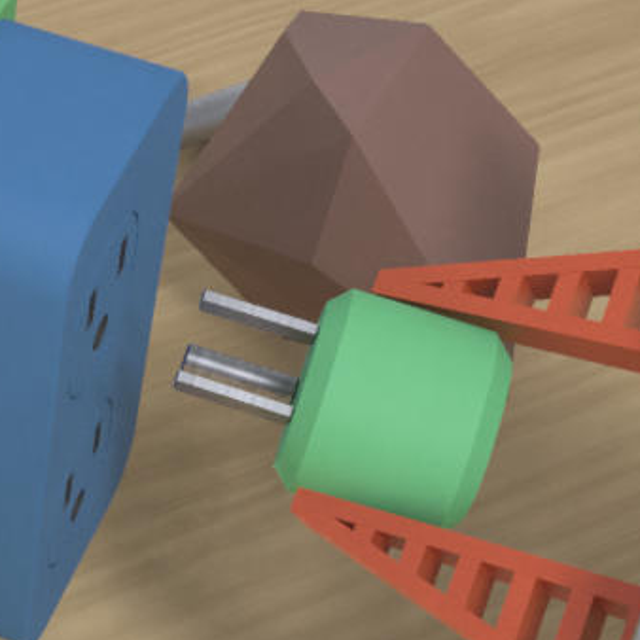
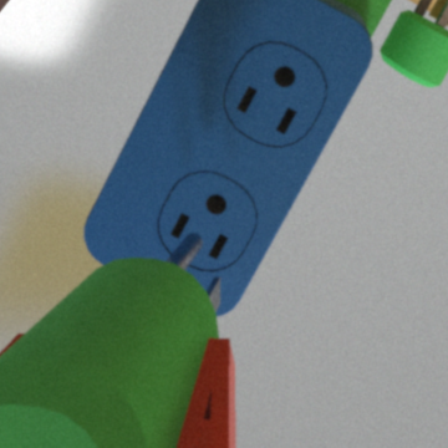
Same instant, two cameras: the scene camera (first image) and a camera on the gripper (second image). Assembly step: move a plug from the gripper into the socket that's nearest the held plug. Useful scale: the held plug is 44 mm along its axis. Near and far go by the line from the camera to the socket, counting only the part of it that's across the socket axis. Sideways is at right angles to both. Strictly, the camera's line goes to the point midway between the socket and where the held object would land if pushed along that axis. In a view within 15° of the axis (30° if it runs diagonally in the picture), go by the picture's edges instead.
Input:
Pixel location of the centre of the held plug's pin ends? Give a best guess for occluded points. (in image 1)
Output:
[186, 347]
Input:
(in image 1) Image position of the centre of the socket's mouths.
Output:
[104, 305]
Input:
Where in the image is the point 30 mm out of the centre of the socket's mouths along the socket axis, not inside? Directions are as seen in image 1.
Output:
[295, 372]
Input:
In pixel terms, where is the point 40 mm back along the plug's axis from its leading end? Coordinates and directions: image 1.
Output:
[455, 434]
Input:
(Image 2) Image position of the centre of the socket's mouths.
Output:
[207, 221]
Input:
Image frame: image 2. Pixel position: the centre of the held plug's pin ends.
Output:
[194, 266]
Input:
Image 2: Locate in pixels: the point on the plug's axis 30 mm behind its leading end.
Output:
[103, 392]
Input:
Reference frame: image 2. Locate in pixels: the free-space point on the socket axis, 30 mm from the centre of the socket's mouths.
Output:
[148, 322]
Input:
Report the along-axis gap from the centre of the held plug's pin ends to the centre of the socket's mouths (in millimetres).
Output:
14.1 mm
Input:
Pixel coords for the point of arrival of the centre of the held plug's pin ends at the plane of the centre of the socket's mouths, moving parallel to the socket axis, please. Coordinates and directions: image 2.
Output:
[215, 226]
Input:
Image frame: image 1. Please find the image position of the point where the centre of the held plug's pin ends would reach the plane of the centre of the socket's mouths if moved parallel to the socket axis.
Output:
[97, 316]
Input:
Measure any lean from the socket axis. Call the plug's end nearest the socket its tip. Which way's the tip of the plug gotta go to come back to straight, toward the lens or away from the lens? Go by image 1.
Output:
Away
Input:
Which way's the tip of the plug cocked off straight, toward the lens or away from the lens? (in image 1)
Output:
Toward
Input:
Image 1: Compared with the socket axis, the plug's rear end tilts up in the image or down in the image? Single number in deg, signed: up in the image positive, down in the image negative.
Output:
2
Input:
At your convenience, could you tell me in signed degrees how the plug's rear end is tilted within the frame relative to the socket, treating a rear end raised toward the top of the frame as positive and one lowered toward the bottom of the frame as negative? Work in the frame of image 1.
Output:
+2°
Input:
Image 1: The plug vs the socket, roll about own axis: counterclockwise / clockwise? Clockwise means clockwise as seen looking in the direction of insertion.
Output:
counterclockwise
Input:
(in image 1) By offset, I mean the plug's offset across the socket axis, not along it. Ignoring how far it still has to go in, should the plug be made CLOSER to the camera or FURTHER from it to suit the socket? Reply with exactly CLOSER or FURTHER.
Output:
FURTHER
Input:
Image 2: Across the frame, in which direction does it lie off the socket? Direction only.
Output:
right
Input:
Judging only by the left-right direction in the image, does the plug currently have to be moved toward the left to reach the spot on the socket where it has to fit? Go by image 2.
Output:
Yes
